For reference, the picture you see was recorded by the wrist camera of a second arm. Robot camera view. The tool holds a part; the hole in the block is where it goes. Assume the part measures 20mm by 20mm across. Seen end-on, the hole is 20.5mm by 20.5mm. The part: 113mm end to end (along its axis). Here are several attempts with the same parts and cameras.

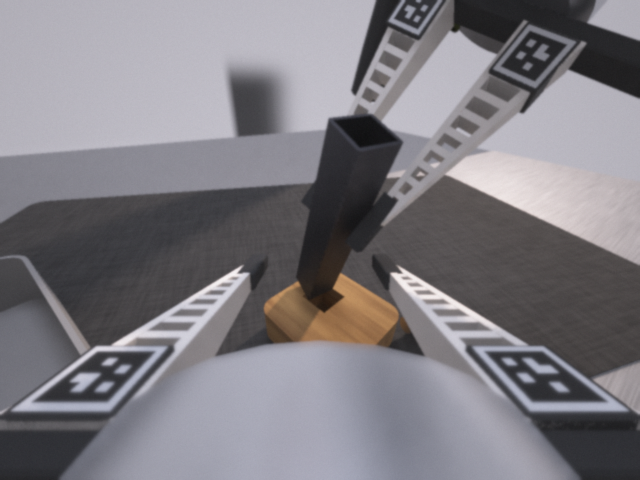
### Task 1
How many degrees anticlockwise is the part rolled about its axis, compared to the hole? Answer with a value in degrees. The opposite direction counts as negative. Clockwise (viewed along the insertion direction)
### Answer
-14

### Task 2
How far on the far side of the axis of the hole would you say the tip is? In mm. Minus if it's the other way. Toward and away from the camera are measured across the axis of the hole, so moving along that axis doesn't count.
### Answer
8.2

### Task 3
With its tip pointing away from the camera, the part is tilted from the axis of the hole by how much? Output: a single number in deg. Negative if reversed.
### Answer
20

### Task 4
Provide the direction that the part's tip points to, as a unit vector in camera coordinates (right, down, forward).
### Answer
[-0.17, 0.60, 0.78]

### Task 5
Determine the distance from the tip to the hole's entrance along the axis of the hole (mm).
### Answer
4.9 mm

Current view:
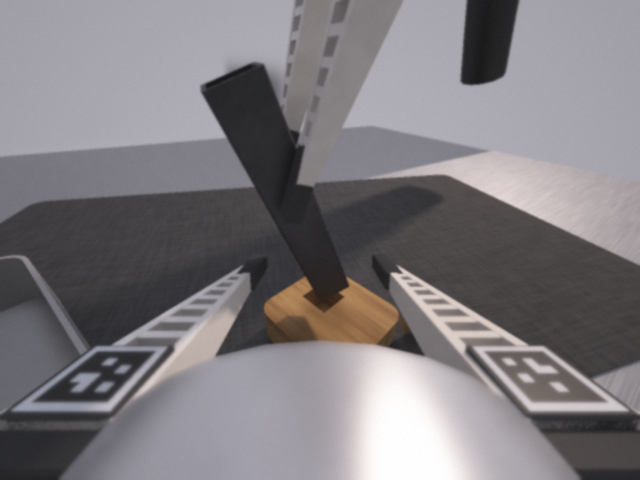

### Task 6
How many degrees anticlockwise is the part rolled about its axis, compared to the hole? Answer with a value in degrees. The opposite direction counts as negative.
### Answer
-25

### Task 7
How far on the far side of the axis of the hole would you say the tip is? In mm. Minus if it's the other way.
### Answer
-7.6

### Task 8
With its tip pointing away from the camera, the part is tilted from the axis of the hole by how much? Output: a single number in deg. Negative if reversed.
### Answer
13

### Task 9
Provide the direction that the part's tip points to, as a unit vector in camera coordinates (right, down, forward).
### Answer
[0.30, 0.69, 0.66]

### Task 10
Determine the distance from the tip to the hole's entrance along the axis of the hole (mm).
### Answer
19.6 mm

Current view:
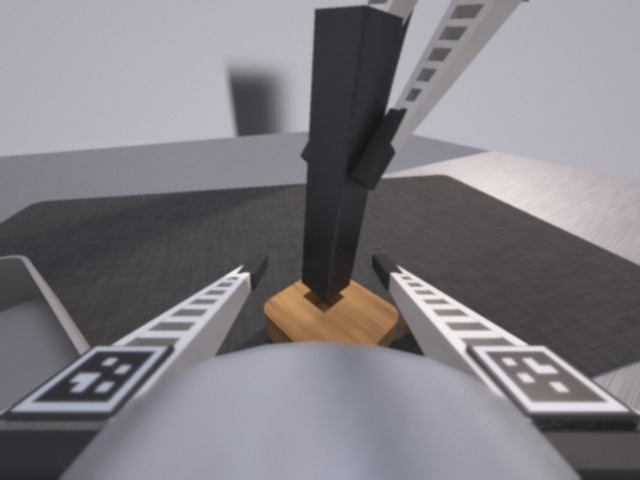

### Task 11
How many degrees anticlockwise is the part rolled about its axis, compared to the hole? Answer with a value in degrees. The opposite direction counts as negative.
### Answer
-1

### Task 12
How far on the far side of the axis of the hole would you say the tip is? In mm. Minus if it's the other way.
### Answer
-17.6

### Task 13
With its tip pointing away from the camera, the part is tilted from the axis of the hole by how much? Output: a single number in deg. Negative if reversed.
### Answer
2

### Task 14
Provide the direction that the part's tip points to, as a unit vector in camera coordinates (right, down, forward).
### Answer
[-0.08, 0.82, 0.57]

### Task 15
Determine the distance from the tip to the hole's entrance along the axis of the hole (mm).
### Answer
28.4 mm

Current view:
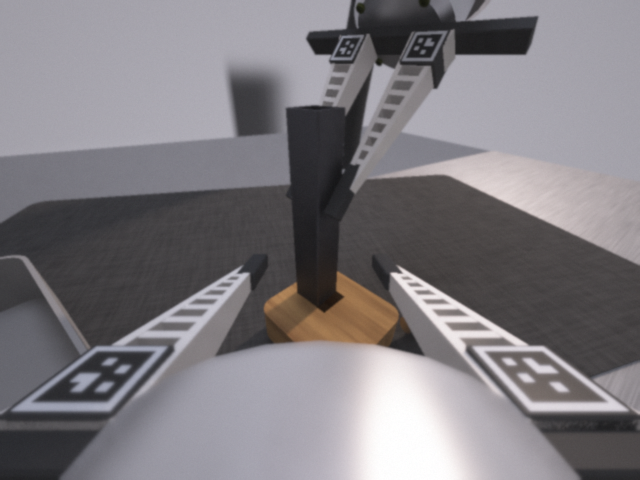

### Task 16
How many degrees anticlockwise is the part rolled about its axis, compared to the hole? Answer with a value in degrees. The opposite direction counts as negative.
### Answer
3

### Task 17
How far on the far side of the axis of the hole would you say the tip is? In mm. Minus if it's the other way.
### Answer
3.8

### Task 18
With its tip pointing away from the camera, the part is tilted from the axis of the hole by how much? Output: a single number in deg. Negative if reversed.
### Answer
0

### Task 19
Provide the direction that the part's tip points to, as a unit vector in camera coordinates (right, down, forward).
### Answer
[0.00, 0.84, 0.54]

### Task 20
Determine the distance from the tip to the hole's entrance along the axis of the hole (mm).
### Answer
0.5 mm

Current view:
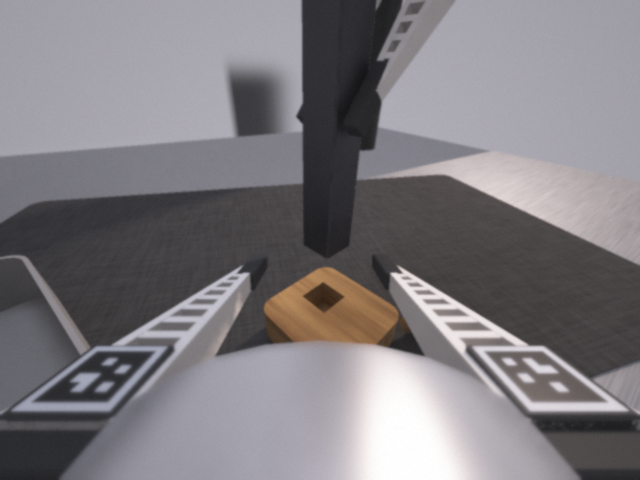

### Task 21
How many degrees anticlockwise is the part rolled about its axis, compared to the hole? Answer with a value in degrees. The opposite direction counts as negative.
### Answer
0

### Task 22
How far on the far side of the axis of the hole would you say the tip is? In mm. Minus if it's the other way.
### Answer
0.0

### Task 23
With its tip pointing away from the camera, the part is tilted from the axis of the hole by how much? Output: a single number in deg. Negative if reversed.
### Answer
0

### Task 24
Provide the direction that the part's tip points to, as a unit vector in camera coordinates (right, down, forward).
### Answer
[-0.03, 0.84, 0.54]

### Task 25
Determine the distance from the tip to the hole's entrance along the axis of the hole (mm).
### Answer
42.3 mm

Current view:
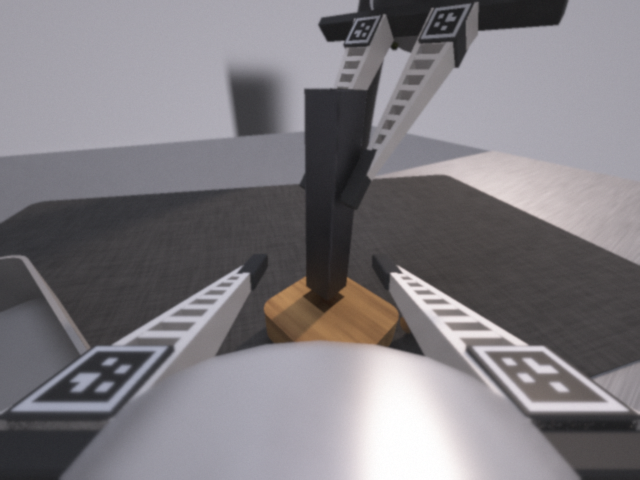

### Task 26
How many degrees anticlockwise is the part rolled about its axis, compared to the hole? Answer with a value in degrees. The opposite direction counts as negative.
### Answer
2

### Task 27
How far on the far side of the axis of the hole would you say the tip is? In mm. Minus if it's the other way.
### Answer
2.5

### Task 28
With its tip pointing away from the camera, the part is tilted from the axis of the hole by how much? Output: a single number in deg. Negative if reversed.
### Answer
0

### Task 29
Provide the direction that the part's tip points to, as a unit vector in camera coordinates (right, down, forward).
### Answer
[-0.02, 0.84, 0.54]

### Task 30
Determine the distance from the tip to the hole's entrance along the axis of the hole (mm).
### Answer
7.8 mm

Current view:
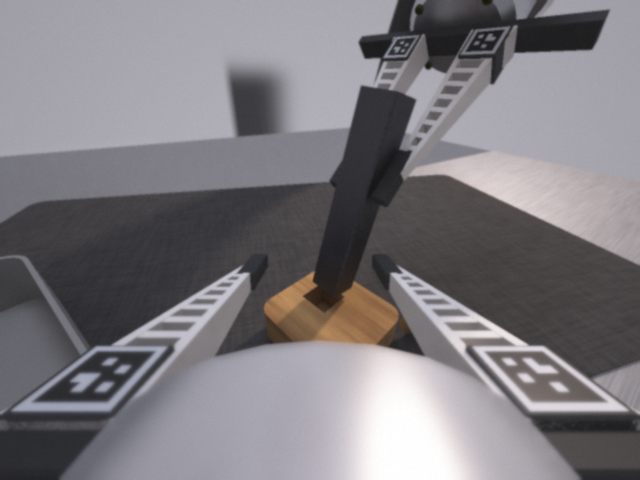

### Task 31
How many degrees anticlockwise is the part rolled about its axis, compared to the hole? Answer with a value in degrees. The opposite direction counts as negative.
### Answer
0

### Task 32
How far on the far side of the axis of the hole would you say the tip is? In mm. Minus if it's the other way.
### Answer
2.8

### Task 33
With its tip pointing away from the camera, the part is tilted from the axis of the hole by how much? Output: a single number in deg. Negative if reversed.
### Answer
-5

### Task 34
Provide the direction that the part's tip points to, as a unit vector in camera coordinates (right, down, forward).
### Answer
[-0.21, 0.86, 0.47]

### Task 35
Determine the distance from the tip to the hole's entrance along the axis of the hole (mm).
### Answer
9.2 mm

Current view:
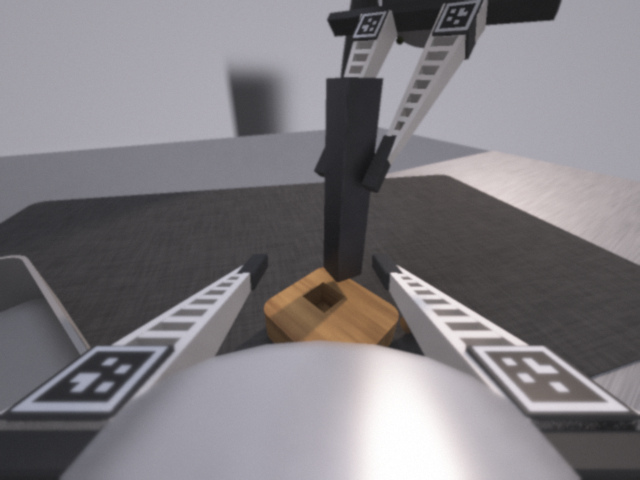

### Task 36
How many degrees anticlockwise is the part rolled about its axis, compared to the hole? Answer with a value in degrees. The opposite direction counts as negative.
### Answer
-18

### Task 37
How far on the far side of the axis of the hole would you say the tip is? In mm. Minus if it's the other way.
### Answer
14.4

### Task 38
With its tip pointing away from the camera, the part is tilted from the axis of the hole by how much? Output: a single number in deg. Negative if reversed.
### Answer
-2

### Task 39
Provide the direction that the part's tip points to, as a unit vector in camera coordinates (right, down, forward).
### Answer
[0.00, 0.86, 0.51]

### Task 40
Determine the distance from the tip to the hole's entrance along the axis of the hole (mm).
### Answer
12.2 mm
